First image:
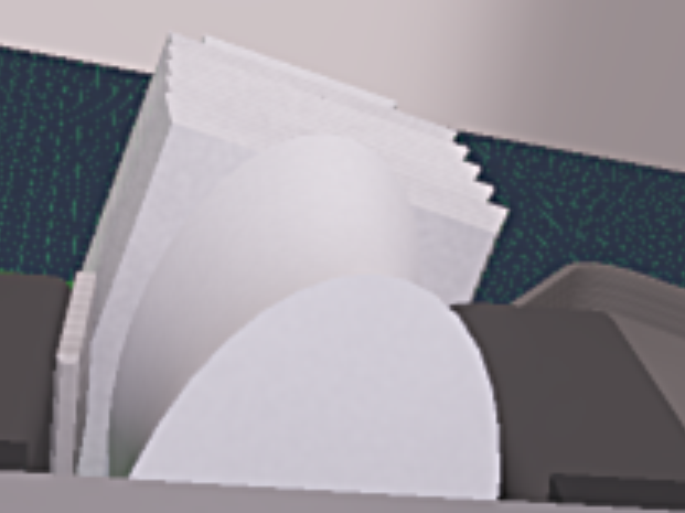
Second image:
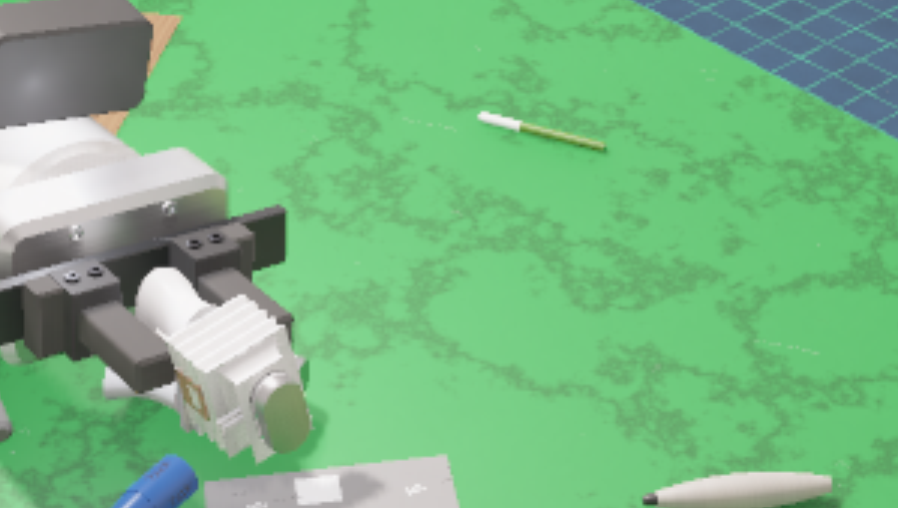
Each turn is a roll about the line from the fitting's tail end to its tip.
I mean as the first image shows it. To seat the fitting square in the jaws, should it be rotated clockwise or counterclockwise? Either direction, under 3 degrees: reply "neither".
counterclockwise

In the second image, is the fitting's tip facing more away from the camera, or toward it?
toward

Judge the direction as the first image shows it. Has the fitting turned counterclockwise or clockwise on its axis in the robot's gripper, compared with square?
clockwise

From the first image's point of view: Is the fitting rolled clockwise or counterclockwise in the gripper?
clockwise

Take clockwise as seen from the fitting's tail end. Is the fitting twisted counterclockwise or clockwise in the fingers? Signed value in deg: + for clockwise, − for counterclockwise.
16
